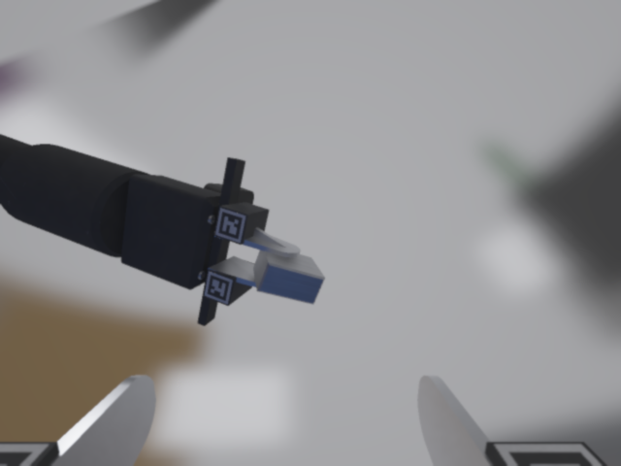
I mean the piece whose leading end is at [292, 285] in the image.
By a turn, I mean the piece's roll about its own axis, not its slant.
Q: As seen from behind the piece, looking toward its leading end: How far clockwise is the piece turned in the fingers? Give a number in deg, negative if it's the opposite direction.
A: -7.5
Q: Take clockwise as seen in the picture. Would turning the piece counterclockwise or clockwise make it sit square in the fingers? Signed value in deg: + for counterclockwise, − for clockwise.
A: 7.5
